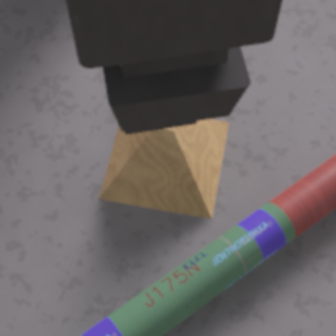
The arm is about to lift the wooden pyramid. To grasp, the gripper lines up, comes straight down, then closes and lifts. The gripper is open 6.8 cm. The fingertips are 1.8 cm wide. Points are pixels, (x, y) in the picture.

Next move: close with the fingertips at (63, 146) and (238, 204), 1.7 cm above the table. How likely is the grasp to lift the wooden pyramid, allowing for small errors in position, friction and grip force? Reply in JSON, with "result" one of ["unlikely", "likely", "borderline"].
{"result": "borderline"}
